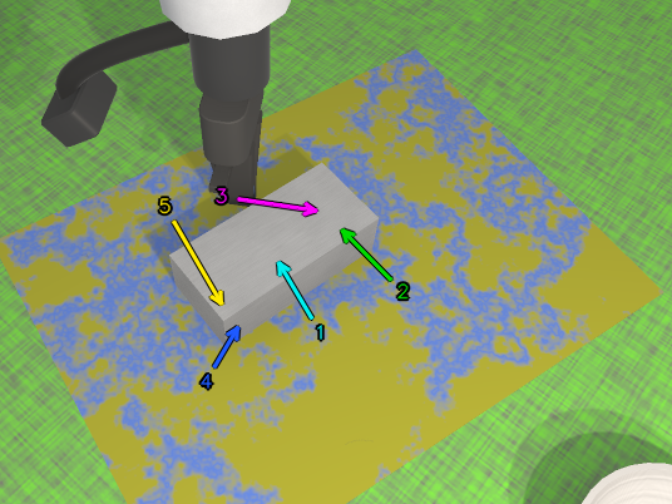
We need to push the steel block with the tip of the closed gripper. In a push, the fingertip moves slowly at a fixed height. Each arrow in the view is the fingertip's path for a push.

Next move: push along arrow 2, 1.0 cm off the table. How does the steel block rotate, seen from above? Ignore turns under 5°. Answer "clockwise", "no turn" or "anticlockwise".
anticlockwise
